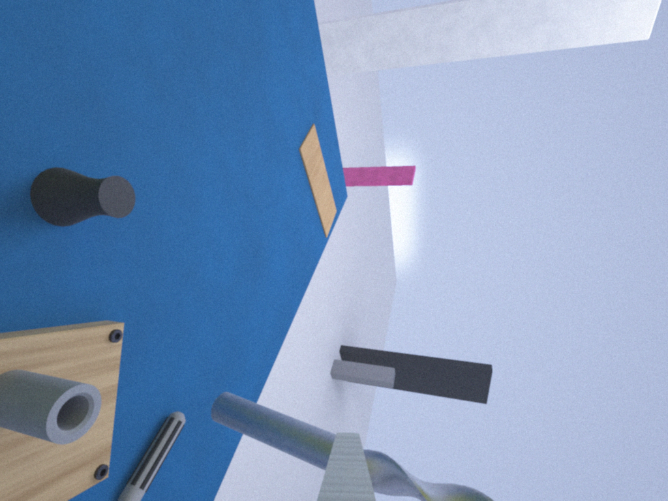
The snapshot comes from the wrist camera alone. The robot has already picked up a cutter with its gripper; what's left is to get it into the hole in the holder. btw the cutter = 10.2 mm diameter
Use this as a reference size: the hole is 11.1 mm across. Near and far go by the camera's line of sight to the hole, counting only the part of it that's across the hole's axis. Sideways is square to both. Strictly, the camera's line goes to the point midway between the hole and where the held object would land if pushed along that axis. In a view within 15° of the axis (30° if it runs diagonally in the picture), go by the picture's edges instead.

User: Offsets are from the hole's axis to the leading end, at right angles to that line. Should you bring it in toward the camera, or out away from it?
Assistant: In toward the camera

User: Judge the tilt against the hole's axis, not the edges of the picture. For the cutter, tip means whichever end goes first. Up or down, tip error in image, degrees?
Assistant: Up 8°

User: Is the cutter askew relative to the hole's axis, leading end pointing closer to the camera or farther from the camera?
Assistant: farther

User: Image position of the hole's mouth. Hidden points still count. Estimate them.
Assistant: [75, 413]

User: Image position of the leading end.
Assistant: [219, 405]

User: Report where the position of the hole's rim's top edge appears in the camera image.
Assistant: [84, 396]

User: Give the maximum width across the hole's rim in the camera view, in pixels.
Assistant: 40

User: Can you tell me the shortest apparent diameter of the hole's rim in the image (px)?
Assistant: 25

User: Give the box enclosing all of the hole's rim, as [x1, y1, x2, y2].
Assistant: [59, 395, 91, 431]

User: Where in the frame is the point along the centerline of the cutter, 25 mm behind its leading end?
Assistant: [276, 429]

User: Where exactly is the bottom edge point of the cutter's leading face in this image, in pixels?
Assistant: [214, 417]

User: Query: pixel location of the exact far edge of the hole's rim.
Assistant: [88, 415]

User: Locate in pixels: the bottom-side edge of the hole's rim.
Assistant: [66, 431]

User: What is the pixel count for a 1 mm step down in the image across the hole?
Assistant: 3.6

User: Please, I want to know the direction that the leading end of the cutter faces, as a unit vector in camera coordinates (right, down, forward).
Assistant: [-0.89, -0.12, 0.44]

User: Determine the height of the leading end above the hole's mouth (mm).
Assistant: 41.1

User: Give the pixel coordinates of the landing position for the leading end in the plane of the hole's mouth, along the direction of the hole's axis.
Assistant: [131, 387]

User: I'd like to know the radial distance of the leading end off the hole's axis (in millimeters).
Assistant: 22.3
